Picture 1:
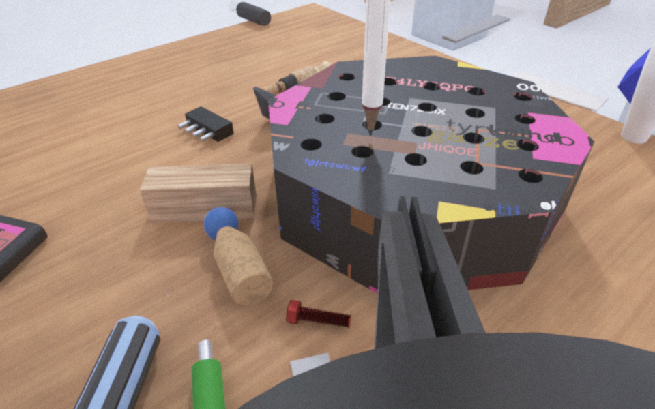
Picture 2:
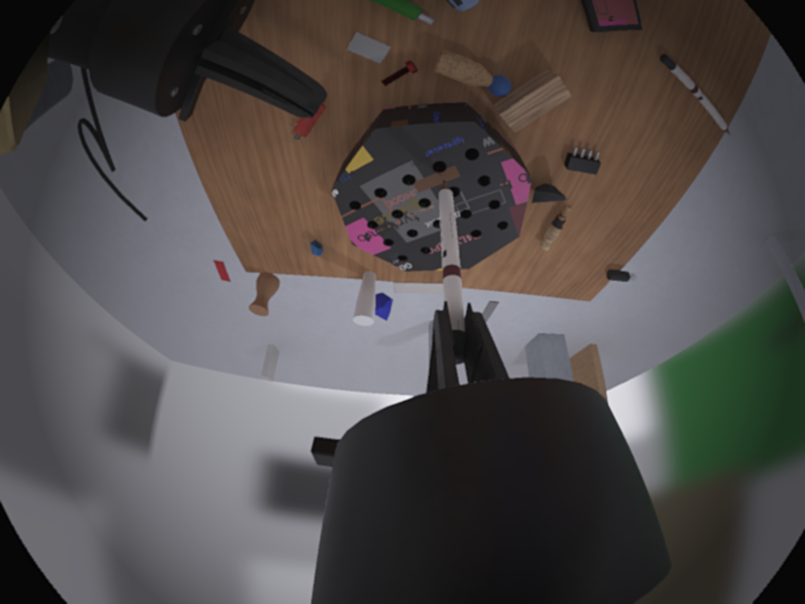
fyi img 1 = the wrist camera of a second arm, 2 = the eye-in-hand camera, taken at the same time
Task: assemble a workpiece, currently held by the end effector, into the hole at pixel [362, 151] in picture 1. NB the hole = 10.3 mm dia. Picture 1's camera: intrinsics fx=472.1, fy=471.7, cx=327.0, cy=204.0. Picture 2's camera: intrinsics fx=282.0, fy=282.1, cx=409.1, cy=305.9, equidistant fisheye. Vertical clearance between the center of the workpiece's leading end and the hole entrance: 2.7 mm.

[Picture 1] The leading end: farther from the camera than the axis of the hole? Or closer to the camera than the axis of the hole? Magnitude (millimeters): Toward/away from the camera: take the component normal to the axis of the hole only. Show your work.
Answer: Picture 1: leading end at (370, 135), hole at (362, 151)
Picture 2: leading end at (444, 180), hole at (439, 166)
Let g be the gap along the axis, d the offset away from picture 1's camera, and s the offset to the right in picture 1
s ≈ 3.4 mm
In picture 1 it looks 7.9 mm out along the axis: 0.83 g + 0.56 d - 0.01 s = 7.9
In picture 2 it looks 2.3 mm across the axis (right is positive): 0.52 d - 0.85 s = 2.3
Solving: g = 2.8 mm, d = 10.0 mm
Answer: farther, 10.0 mm

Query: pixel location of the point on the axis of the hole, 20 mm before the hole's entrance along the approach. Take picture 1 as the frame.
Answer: (364, 113)

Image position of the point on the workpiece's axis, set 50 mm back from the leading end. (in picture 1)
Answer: (376, 31)

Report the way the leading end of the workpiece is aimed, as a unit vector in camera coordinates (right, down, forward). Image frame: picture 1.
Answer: [0.01, 0.76, 0.65]

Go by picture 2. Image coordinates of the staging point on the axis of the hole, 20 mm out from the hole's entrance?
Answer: (440, 181)

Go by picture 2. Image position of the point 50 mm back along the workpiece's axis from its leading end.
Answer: (448, 226)

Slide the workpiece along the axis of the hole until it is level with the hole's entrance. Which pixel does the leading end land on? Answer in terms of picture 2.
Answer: (443, 178)

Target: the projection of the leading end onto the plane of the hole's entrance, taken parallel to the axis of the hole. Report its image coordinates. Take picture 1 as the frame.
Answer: (370, 140)

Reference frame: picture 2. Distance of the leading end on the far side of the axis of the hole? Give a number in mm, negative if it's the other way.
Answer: 10.4
